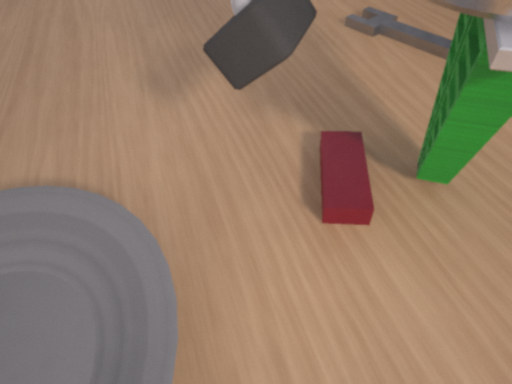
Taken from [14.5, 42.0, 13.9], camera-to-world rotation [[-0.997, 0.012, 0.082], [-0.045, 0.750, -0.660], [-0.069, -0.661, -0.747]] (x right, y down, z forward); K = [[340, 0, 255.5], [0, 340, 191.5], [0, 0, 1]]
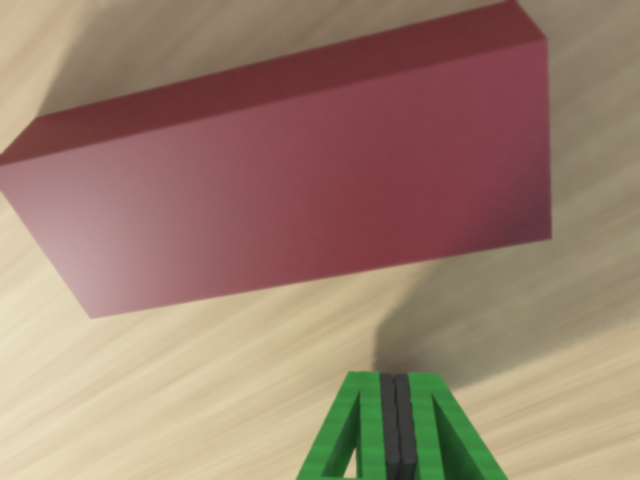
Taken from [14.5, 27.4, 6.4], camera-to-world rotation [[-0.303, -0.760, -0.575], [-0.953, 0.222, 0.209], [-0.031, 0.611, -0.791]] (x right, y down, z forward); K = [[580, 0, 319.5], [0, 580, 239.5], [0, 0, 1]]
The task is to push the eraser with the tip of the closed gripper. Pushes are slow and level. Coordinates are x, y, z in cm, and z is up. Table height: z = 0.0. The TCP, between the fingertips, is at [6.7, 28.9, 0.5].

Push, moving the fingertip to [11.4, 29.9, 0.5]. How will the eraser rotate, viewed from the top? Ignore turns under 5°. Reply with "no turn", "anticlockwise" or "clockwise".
clockwise

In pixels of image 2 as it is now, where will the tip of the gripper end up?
[212, 180]

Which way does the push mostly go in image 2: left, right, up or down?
up

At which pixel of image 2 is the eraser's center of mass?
[281, 175]

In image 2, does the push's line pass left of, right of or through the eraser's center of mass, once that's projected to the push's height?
Left of it

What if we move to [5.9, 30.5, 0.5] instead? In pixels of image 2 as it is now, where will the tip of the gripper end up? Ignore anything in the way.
[309, 443]
